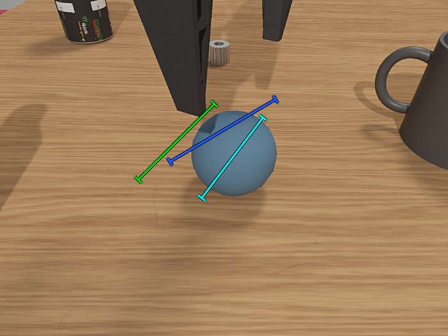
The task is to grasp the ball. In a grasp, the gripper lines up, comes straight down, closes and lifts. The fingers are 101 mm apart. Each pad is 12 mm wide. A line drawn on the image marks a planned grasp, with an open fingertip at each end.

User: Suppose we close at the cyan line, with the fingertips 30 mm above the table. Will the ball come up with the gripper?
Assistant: Yes
